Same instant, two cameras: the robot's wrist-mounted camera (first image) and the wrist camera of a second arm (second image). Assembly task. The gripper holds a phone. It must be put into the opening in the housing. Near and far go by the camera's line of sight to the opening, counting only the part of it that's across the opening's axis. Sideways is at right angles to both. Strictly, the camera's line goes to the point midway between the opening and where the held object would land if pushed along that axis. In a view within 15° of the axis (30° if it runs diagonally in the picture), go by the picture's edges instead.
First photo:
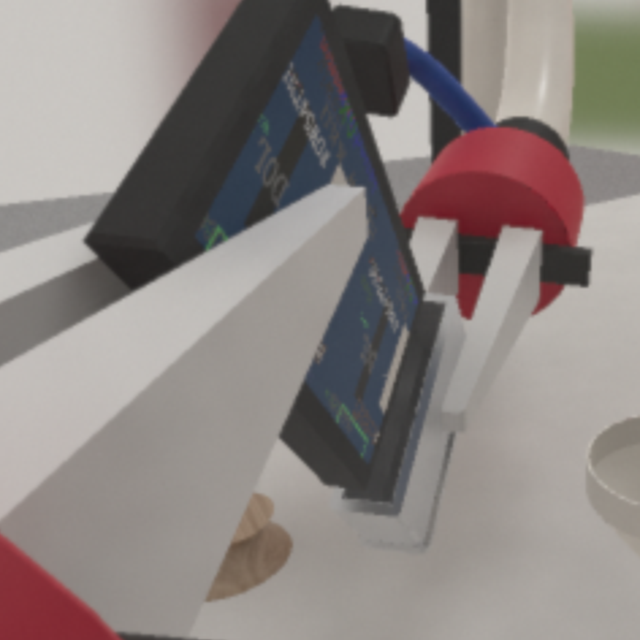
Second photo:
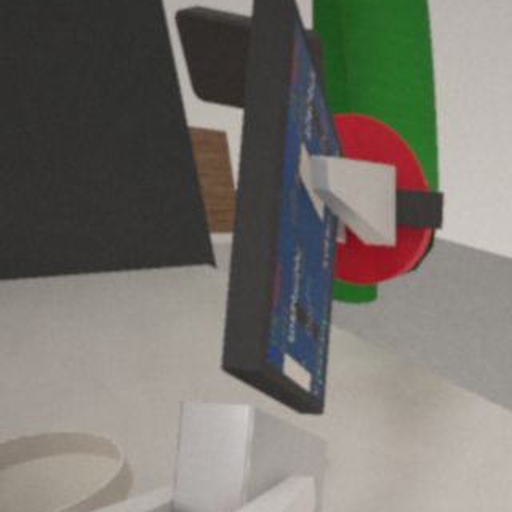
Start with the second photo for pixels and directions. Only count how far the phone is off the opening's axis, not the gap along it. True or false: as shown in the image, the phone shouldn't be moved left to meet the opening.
False
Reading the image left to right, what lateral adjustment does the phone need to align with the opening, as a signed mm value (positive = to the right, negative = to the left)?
-2.8 mm
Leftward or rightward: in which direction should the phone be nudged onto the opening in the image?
Leftward
